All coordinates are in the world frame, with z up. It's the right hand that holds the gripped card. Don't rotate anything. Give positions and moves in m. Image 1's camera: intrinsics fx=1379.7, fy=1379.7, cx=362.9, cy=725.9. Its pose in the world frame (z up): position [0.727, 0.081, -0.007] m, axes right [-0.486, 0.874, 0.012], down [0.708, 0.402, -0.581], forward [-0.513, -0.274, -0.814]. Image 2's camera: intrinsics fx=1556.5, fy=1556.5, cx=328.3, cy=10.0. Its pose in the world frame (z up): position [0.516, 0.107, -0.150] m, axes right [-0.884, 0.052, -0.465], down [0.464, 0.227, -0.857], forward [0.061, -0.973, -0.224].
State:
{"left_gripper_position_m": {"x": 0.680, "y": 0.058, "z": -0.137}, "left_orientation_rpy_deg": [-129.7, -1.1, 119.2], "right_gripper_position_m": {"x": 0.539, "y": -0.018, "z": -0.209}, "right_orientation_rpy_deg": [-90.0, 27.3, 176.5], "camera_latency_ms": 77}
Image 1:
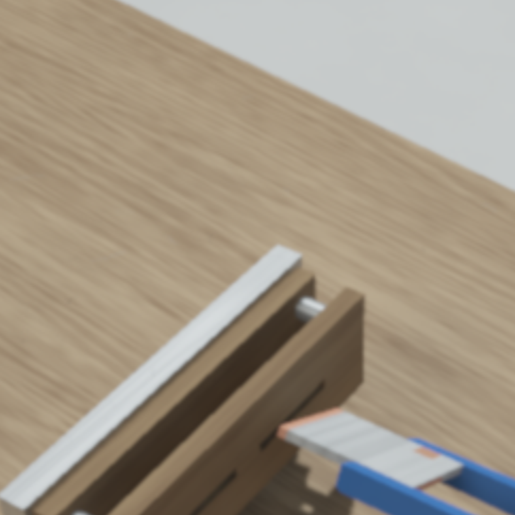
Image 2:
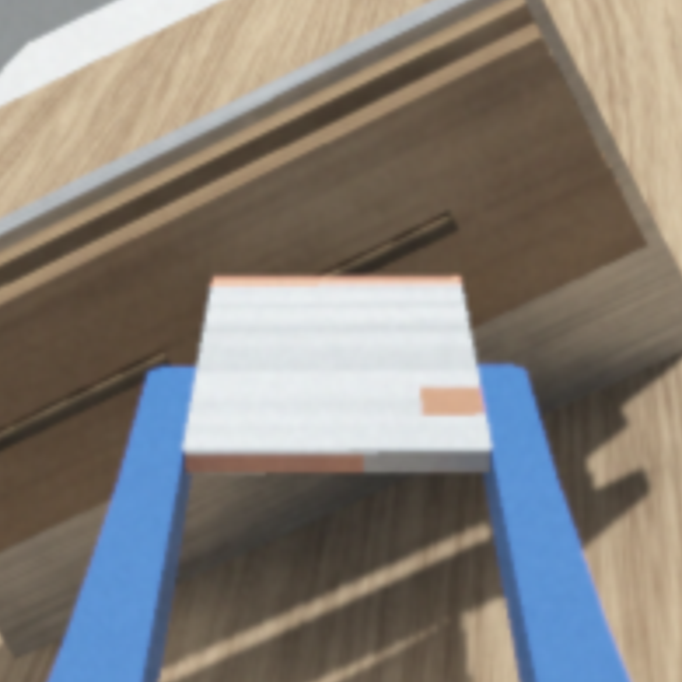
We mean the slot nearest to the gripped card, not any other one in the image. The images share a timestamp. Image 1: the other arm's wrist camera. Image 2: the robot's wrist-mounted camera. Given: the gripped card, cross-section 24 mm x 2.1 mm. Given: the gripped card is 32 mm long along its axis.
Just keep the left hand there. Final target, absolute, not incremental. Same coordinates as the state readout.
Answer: {"x": 0.680, "y": 0.058, "z": -0.137}
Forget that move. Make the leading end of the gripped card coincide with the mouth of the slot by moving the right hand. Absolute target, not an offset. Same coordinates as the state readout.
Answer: {"x": 0.538, "y": -0.022, "z": -0.210}
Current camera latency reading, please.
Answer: 77 ms
